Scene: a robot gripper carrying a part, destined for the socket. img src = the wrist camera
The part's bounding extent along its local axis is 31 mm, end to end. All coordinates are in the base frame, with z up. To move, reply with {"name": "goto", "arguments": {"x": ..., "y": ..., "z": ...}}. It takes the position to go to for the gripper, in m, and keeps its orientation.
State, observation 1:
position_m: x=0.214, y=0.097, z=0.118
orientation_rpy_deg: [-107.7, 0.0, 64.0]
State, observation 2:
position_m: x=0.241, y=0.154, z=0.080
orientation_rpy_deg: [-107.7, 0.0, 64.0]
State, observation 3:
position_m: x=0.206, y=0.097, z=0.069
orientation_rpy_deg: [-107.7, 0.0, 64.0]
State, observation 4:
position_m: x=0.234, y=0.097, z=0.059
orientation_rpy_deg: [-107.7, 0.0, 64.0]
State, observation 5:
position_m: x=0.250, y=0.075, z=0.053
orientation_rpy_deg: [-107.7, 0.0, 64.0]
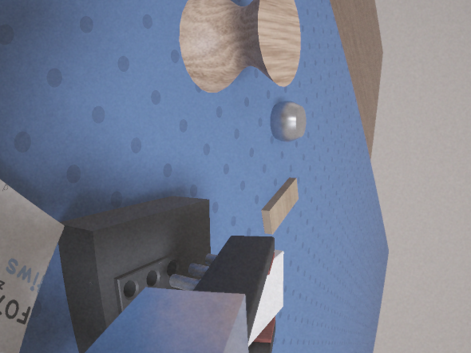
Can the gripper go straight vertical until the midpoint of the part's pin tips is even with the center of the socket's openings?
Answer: {"name": "goto", "arguments": {"x": 0.250, "y": 0.075, "z": 0.047}}

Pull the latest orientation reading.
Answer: [-107.7, 0.0, 64.0]
